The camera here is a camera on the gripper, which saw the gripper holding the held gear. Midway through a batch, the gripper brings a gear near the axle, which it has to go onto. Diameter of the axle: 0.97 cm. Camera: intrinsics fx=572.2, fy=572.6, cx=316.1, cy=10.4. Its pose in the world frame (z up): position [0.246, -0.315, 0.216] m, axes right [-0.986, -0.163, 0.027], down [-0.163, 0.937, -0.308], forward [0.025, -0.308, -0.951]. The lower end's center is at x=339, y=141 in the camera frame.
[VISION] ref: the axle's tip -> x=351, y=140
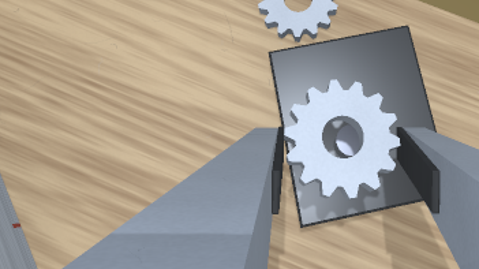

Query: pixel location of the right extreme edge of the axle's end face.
x=366, y=140
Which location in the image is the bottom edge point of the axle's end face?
x=351, y=155
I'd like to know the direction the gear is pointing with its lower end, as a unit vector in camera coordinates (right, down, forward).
[-0.09, 0.37, 0.92]
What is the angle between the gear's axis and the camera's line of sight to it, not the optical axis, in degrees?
12°
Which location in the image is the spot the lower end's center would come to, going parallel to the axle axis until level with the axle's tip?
x=334, y=148
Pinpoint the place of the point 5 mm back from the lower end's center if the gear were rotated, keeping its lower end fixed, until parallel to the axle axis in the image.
x=340, y=139
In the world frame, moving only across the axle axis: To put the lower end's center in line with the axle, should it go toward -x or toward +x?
-x
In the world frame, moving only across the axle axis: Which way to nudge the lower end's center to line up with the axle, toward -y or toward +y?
-y
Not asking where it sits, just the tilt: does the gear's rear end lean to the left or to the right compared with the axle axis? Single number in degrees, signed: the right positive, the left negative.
+4
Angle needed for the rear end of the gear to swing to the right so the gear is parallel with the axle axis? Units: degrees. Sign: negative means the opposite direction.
-4
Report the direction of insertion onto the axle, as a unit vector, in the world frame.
[0.00, 0.00, -1.00]
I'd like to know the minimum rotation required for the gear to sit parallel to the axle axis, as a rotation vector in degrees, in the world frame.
[-4, 3, 0]
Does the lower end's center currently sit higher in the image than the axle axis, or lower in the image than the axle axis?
lower
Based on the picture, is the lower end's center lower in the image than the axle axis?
yes
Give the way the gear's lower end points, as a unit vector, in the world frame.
[0.05, 0.08, -1.00]
